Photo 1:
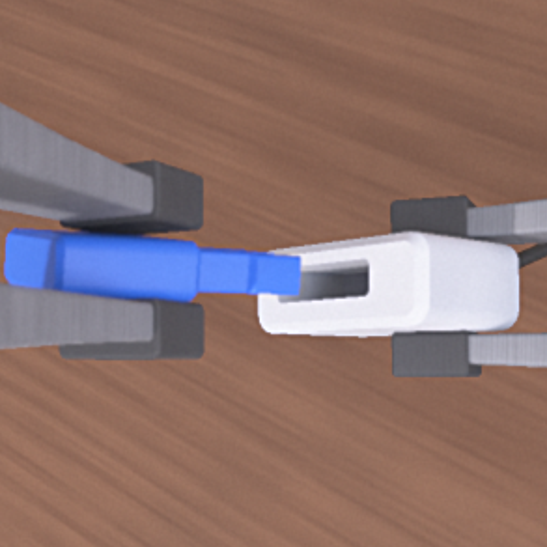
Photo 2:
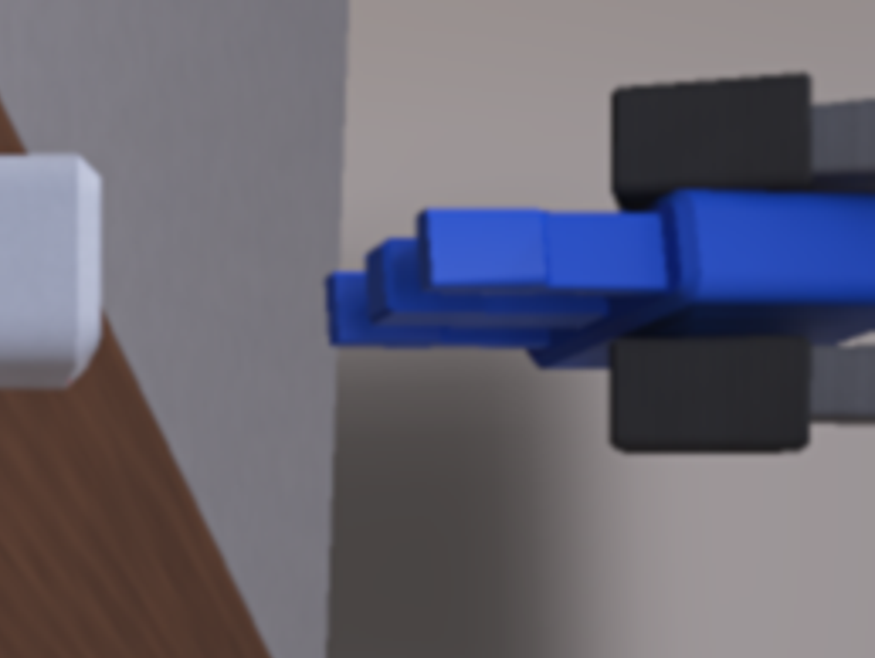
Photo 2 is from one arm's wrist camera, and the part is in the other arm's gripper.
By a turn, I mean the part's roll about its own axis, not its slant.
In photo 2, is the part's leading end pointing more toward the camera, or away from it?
toward
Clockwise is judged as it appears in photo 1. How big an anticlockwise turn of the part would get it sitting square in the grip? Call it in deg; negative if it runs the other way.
10
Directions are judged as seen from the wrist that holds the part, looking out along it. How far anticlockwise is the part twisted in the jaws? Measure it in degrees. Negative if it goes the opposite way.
-10
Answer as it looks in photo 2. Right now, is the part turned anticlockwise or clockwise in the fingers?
anticlockwise
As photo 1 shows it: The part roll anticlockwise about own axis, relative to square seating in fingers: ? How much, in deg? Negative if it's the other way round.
-10
